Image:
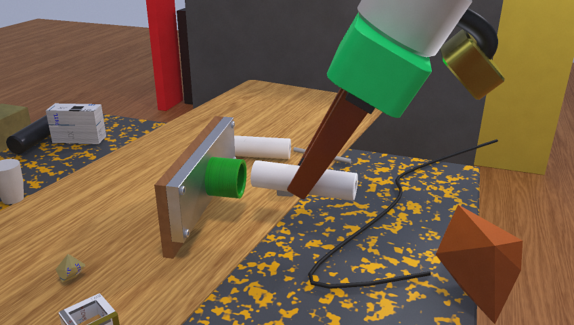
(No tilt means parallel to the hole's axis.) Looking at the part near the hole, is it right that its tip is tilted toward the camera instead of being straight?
No

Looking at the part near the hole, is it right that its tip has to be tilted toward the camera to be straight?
Yes

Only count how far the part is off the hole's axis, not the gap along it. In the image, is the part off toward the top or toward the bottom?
Top

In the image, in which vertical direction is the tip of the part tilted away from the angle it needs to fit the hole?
Up
